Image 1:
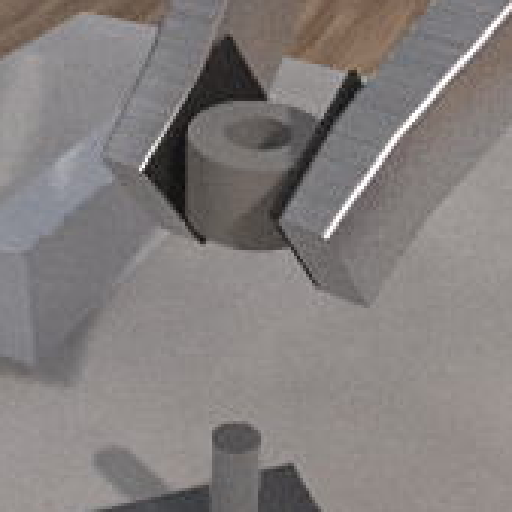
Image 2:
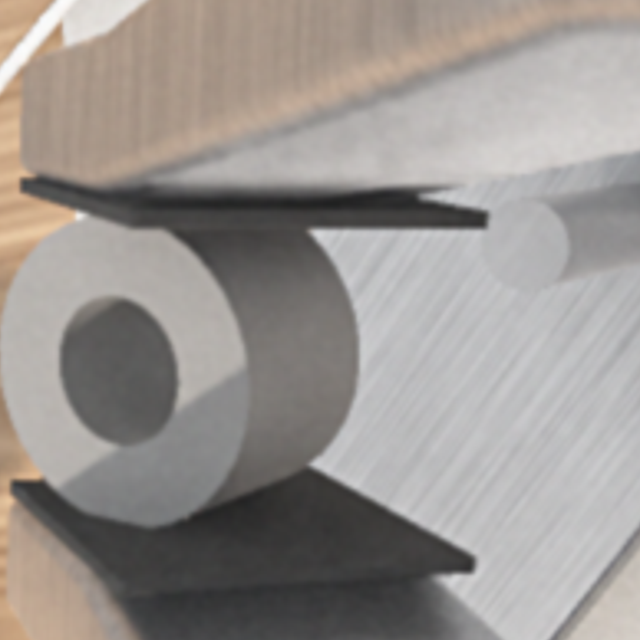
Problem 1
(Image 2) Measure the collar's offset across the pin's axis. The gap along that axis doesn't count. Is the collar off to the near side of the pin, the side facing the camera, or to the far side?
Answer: far

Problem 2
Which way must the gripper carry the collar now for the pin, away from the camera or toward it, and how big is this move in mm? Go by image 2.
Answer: Toward the camera, 1.7 mm.

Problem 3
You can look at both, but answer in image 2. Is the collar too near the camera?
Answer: No

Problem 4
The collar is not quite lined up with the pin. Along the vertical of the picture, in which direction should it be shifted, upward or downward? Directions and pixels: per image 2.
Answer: Upward

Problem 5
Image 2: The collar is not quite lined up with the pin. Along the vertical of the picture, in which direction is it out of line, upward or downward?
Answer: Downward

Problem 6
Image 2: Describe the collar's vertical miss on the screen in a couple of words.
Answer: Too far down
